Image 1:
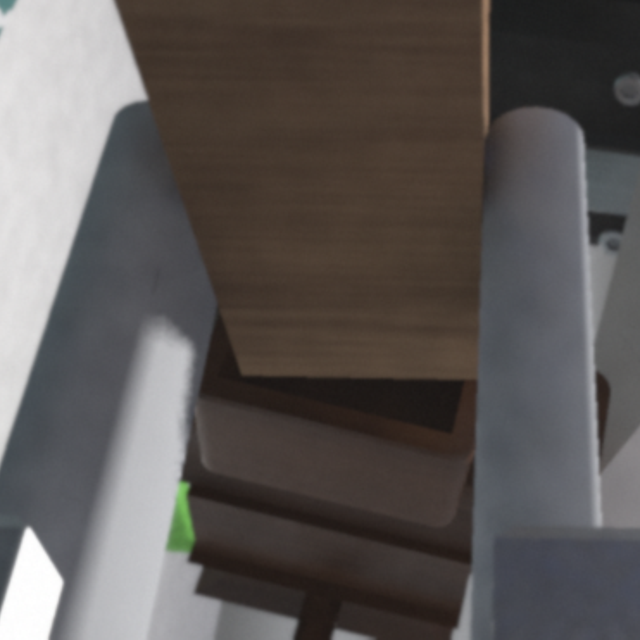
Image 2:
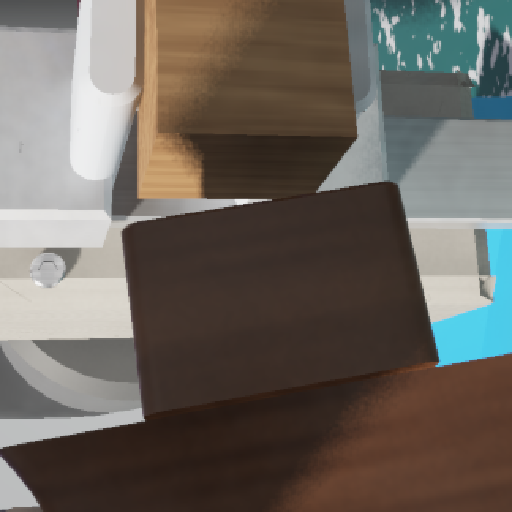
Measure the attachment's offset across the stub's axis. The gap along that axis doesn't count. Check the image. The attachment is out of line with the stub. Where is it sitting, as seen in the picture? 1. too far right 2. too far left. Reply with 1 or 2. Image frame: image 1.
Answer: 2
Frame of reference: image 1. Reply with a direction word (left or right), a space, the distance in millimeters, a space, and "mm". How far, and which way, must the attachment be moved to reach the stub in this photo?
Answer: right 1 mm
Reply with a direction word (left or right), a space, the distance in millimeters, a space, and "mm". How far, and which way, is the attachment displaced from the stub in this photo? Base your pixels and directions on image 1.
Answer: left 1 mm
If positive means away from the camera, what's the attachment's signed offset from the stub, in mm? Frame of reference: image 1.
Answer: +2 mm
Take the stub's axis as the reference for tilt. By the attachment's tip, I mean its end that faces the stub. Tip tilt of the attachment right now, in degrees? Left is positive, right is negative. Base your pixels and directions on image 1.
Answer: -7°
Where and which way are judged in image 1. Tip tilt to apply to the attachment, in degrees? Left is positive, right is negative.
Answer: +7°
